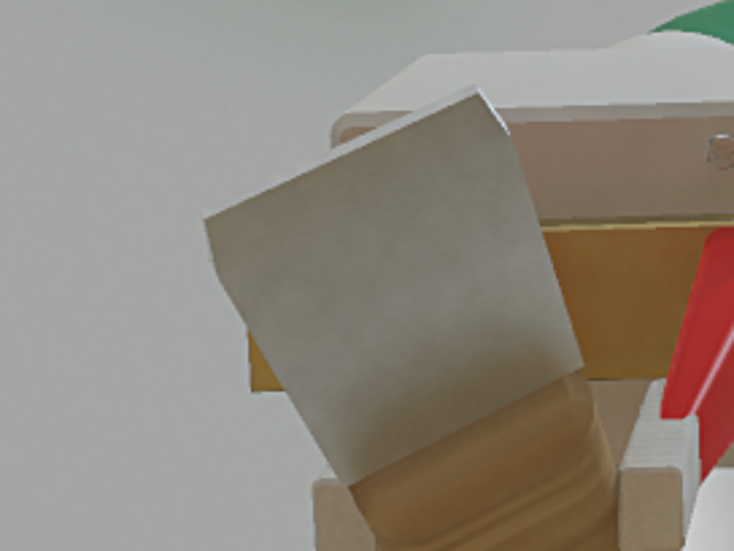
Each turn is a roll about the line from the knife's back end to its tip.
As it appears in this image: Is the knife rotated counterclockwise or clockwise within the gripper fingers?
counterclockwise
